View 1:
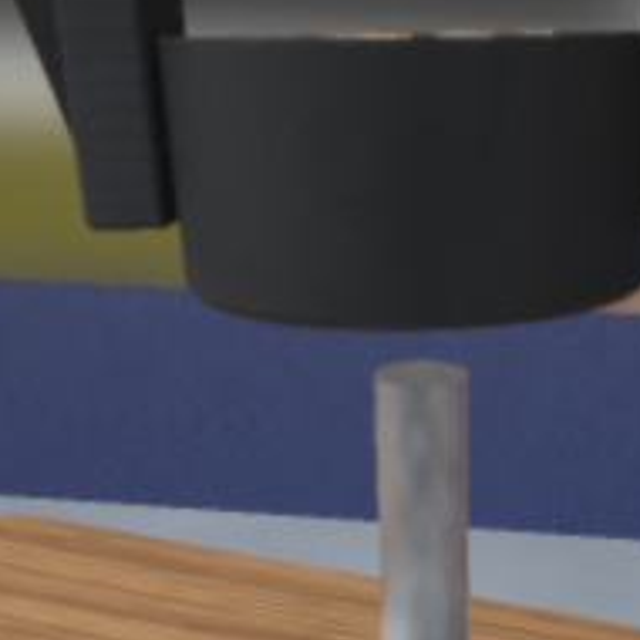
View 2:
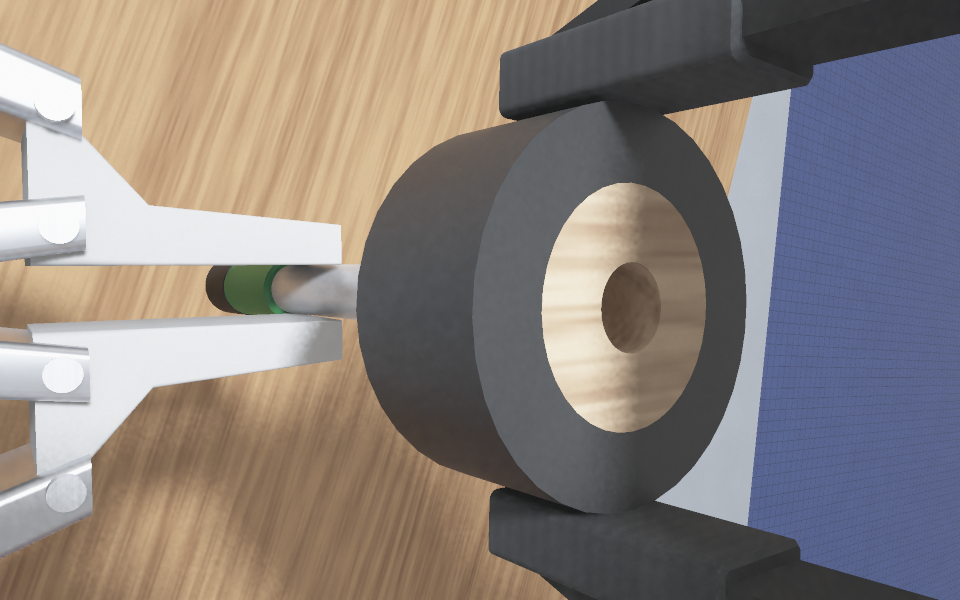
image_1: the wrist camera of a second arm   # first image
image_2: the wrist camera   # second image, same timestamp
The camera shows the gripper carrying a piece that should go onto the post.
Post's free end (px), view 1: [421, 373]
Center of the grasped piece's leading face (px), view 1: [421, 278]
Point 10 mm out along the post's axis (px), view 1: [419, 262]
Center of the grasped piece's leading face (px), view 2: [501, 303]
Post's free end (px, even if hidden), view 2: [467, 298]
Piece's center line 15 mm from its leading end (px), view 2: [597, 306]
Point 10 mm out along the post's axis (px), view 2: [519, 301]
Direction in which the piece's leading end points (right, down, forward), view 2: [-0.63, -0.02, 0.78]
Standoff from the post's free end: 9 mm
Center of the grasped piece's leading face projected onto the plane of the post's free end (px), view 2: [455, 300]
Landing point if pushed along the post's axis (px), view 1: [423, 379]

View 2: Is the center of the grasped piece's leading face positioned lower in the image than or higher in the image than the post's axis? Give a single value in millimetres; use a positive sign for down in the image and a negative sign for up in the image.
0

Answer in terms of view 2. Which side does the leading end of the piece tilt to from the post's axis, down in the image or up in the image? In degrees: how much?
Down, 0.9 degrees

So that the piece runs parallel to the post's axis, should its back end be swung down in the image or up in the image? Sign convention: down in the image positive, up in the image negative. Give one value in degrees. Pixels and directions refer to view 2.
0.9

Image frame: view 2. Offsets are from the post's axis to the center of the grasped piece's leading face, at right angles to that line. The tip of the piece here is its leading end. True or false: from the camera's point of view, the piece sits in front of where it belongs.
True

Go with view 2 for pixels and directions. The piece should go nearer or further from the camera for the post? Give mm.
Further, 2 mm.
